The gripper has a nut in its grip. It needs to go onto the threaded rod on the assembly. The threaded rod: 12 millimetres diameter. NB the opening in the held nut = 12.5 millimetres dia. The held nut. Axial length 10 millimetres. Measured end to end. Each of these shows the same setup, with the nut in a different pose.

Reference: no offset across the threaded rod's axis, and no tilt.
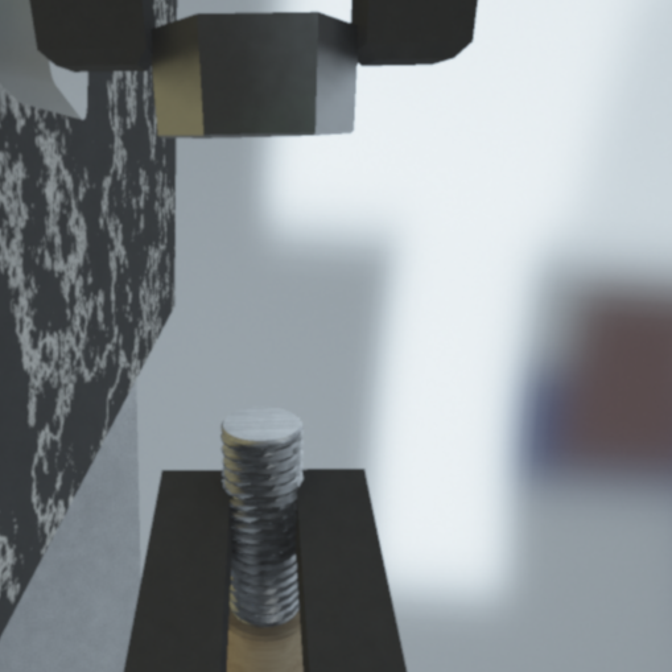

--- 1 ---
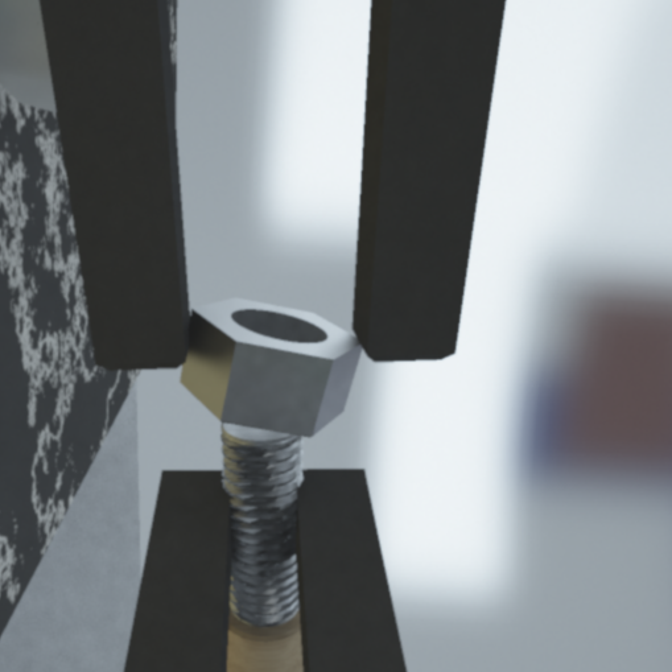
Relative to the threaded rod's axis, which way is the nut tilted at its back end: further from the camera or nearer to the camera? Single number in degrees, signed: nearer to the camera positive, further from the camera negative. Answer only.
-0.7
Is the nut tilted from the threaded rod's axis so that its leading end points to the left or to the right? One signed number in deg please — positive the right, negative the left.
-12.9
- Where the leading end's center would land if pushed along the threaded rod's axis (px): [263, 432]

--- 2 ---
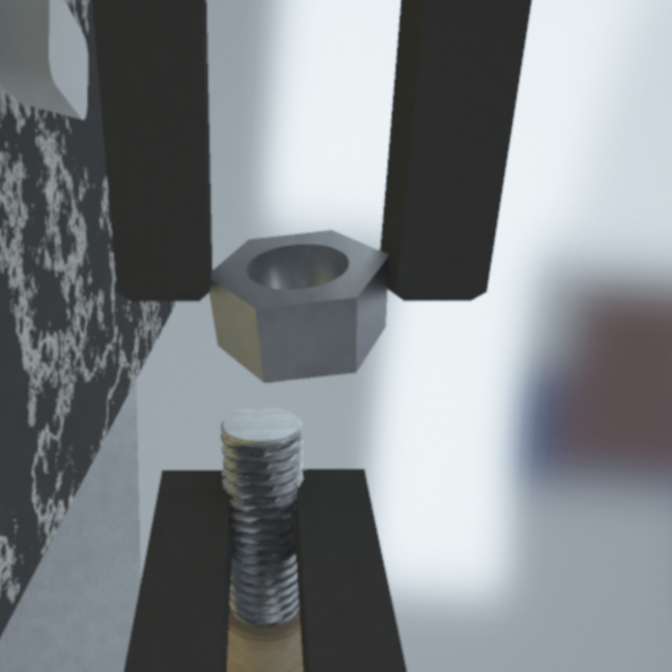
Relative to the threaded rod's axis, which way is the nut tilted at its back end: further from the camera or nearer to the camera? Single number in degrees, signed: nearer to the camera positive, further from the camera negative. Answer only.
13.2
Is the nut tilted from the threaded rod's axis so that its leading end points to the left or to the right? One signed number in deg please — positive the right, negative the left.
4.1
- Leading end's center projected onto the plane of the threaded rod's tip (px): [300, 421]

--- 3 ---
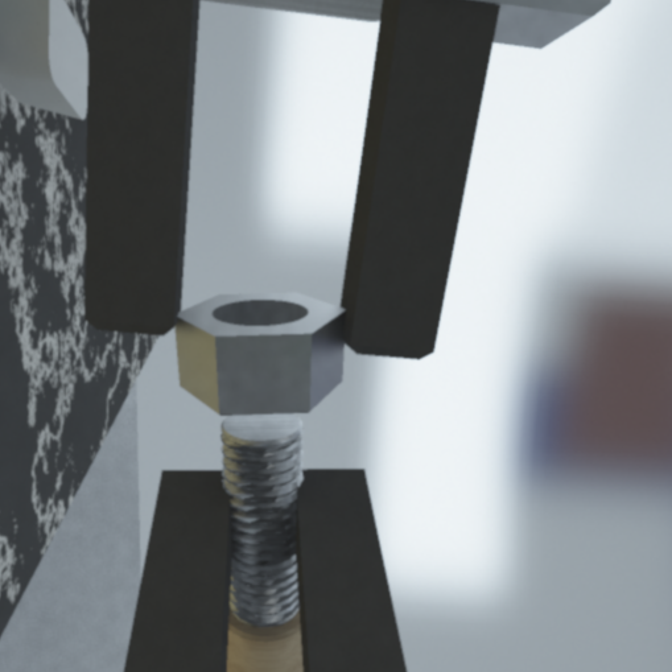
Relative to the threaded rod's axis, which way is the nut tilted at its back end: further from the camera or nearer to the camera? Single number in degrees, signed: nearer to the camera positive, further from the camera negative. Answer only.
0.0
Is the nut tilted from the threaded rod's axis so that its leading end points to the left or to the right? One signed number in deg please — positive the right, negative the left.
0.0
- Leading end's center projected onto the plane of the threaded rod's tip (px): [262, 422]

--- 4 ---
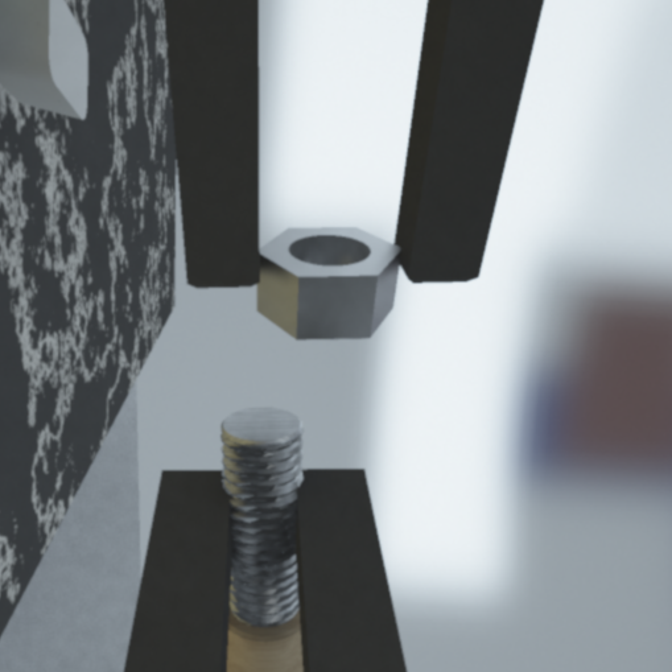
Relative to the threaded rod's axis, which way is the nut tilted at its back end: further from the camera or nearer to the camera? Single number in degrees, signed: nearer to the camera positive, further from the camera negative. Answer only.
11.2
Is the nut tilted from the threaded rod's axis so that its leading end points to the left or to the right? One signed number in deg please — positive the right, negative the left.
-1.4
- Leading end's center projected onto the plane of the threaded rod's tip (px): [323, 370]

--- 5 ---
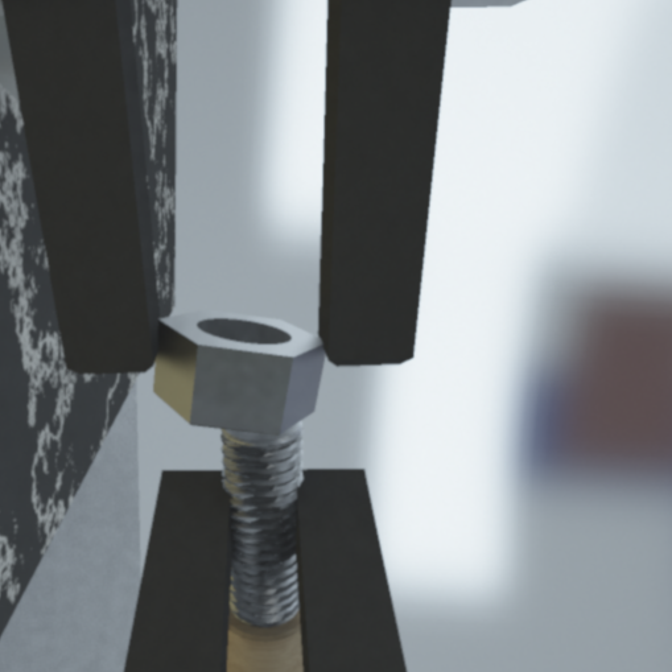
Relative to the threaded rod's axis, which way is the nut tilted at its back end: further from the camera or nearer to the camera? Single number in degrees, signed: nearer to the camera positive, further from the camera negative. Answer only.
-3.7
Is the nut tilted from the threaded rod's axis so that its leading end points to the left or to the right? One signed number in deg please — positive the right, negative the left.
-9.5
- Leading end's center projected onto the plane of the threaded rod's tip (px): [235, 426]

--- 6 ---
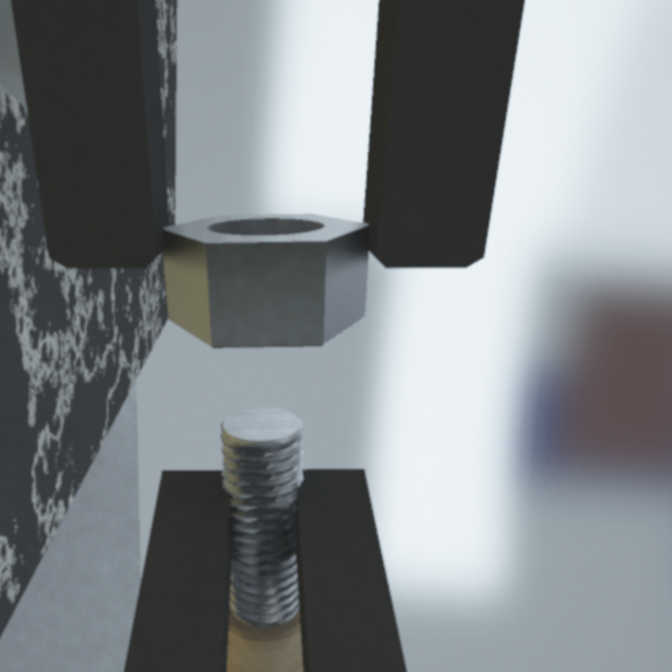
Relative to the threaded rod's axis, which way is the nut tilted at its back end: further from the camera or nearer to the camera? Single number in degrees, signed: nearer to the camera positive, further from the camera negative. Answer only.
0.0
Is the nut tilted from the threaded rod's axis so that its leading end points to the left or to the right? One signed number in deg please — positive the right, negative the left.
0.0
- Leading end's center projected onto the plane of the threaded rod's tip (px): [268, 455]

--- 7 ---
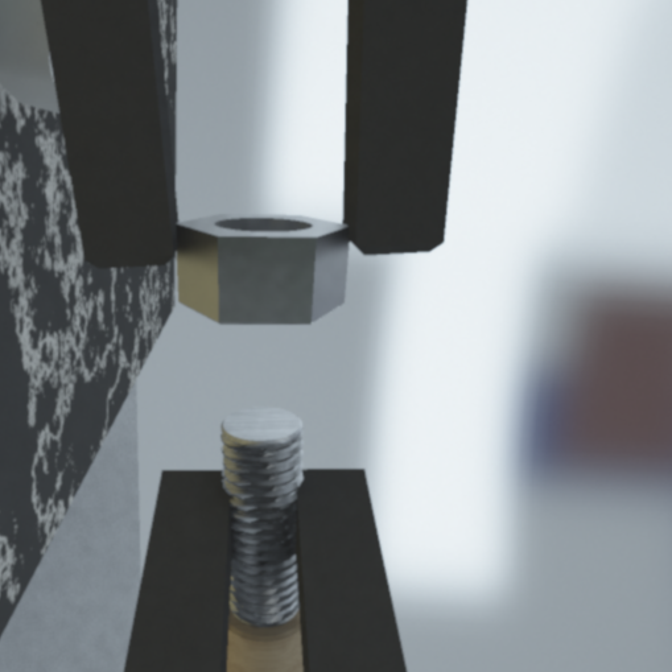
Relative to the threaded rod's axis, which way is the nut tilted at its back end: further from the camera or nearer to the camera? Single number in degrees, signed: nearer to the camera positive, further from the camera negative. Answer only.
-0.1
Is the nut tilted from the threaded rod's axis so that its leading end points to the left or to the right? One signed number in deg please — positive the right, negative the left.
-2.1
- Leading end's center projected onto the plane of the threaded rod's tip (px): [263, 412]
